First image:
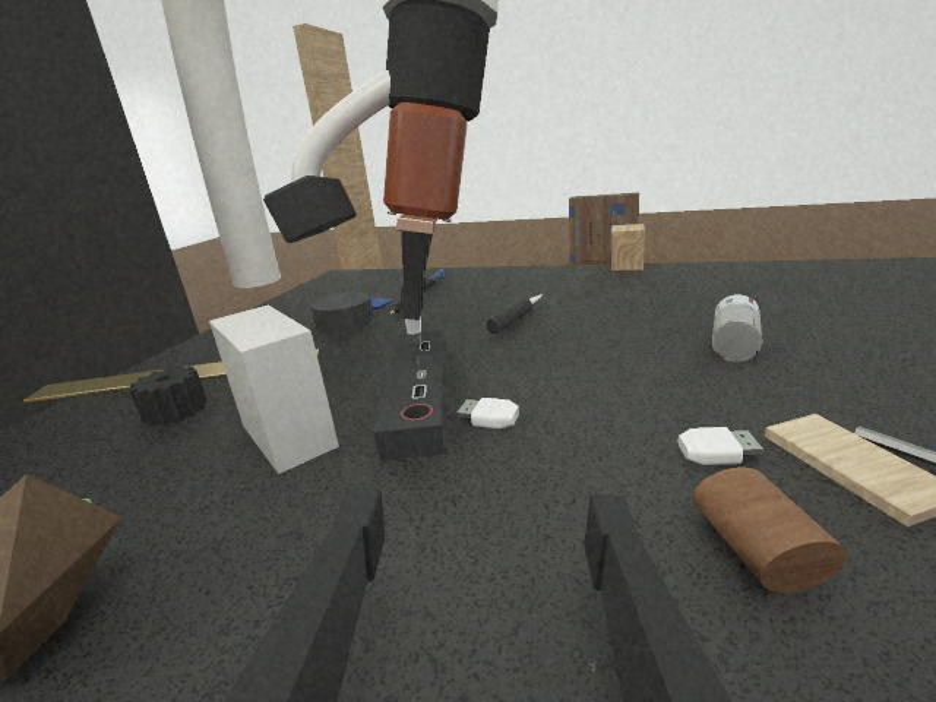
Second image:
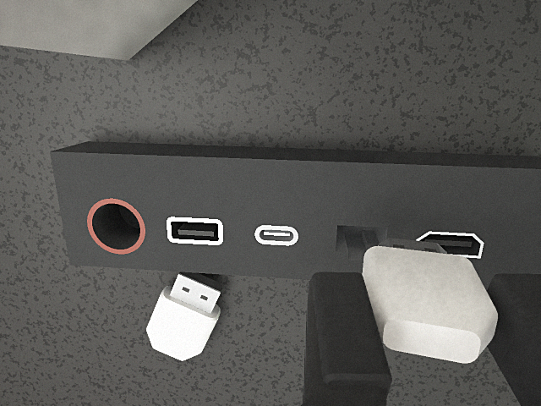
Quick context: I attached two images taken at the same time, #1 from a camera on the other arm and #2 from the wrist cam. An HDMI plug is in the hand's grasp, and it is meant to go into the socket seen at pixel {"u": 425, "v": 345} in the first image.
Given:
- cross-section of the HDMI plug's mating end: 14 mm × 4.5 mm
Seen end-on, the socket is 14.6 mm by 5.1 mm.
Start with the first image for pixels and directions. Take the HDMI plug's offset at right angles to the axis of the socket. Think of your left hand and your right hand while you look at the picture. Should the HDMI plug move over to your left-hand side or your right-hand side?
It should move over to the right-hand side.
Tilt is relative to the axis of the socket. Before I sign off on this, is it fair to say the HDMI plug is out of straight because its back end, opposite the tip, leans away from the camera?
No
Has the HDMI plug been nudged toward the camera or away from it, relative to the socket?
Toward it
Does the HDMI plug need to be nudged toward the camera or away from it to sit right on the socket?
Away from it
